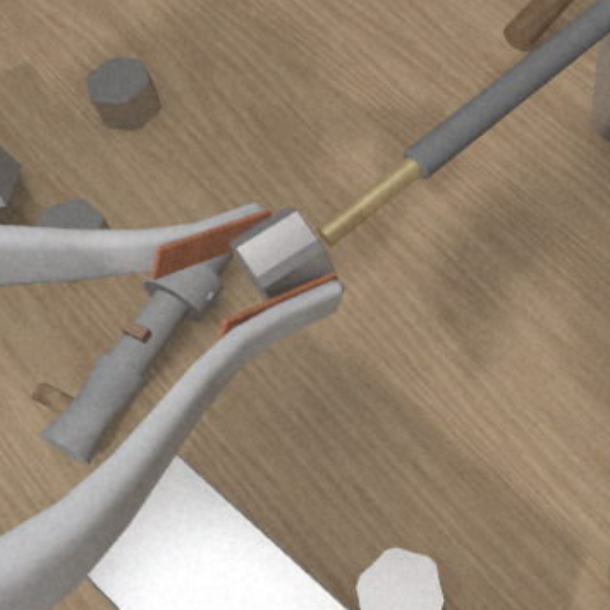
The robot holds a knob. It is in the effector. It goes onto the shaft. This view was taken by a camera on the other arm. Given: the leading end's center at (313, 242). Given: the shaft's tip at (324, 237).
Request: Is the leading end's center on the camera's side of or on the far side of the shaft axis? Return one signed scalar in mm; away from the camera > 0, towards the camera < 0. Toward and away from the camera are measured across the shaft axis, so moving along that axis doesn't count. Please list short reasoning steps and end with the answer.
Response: Leading end at (313, 242), shaft at (324, 237)
Gap along the axis ≈ 5.9 mm
Pushed straight on, it lands at (333, 226)
Its miss has a component of 13.9 px towards the camera
Scale that way ≈ 1.03 px/mm
Offset = 13.9 / 1.03 = 13.5 mm
Answer: -13.5

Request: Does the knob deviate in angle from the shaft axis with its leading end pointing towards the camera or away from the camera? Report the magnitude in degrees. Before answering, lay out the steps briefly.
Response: Leading end at (313, 242)
10 mm back along its center line: (274, 267)
If it were straight, that would be at (277, 270)
The difference has a component of 0.7 px away from the camera
At about 0.82 px/mm, that's 0.7 / 0.82 = 0.9 mm
Its tail end leans asin(0.9 / 10) = 5° that way, so its leading end points towards the camera
Answer: 5° towards

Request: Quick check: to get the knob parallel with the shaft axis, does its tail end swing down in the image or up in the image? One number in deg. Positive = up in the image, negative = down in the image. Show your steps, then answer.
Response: Leading end at (313, 242)
10 mm back along its center line: (274, 267)
If it were straight, that would be at (277, 270)
The difference has a component of 4.8 px up in the image
At about 4.54 px/mm, that's 4.8 / 4.54 = 1.1 mm
Its tail end leans asin(1.1 / 10) = 6° that way, so its leading end points down in the image
Answer: -6

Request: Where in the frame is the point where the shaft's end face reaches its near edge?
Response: (326, 235)

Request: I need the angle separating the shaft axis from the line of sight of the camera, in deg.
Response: 77

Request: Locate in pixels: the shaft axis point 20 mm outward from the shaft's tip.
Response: (256, 290)

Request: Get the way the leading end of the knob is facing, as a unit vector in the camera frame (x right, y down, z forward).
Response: [0.80, -0.51, 0.33]

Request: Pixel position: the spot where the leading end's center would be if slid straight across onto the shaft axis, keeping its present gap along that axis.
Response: (304, 252)

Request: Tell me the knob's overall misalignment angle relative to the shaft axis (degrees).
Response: 8
